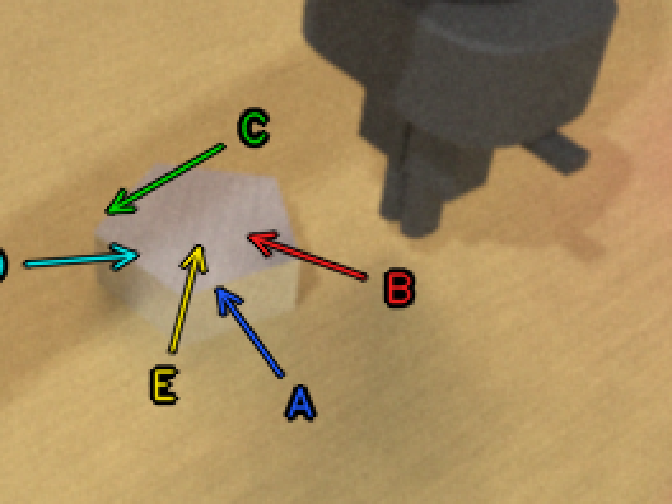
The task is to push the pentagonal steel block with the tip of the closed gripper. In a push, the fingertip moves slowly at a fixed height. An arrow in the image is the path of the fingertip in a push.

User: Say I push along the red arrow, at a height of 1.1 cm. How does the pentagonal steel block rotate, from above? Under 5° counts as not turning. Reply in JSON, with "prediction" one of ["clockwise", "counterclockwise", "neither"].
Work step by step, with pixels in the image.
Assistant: The push goes from [363, 277] to [251, 237].
In the image, it goes mostly left.
The center of mass is at [200, 248].
The push's line passes above the center of mass.
Pushing left, above the center of mass, turns it counterclockwise.
Answer: {"prediction": "counterclockwise"}
